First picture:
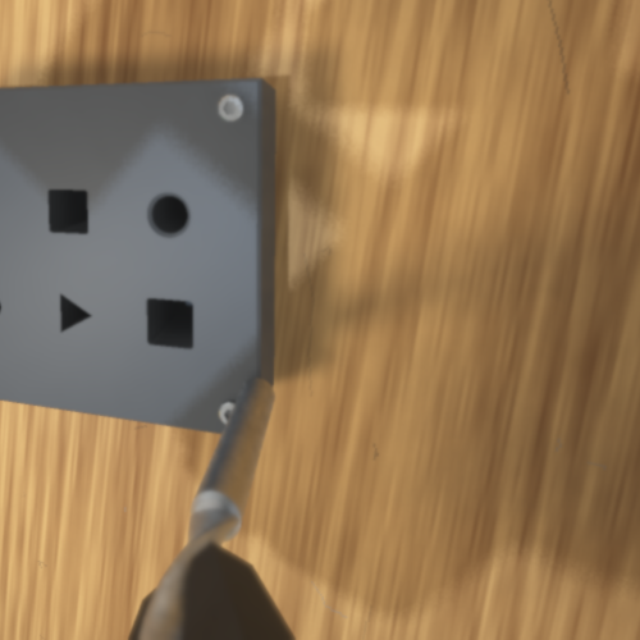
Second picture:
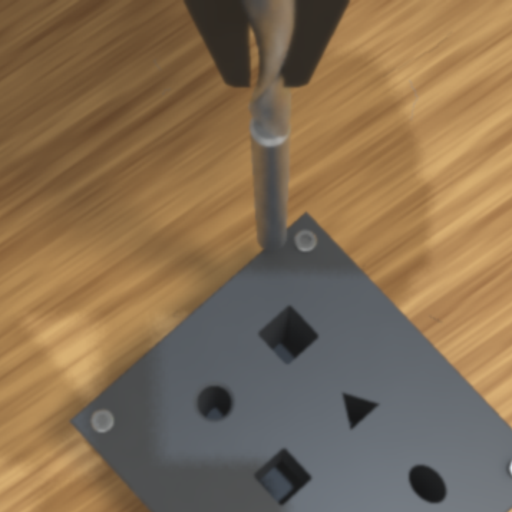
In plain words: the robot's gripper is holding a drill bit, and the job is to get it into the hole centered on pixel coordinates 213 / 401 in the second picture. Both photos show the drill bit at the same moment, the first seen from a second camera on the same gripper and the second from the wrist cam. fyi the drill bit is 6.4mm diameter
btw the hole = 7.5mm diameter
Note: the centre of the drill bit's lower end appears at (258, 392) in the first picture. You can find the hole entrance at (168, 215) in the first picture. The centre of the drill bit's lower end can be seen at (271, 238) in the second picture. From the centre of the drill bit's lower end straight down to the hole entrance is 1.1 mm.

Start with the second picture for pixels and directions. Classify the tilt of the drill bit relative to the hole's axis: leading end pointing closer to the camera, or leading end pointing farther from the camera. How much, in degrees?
farther, 2°
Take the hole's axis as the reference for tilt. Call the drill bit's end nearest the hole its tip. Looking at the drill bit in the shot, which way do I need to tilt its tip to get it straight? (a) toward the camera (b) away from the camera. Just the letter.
a
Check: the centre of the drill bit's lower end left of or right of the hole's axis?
right
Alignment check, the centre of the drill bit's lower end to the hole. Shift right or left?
left
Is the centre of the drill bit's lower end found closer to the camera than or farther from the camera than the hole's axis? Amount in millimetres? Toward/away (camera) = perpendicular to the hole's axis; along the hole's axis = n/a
farther, 34 mm
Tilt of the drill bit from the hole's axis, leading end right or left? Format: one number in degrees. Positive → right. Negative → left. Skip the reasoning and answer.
1
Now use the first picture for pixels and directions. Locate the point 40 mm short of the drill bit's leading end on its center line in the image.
(198, 565)
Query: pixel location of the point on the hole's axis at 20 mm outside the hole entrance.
(126, 234)
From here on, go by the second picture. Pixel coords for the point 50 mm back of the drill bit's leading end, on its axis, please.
(268, 21)
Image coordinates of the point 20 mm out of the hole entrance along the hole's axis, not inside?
(202, 371)
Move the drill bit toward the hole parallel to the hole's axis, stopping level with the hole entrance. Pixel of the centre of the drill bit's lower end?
(271, 241)
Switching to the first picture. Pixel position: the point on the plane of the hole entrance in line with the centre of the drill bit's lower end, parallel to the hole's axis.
(259, 389)
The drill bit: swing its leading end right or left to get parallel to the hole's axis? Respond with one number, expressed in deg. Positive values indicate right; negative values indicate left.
-1
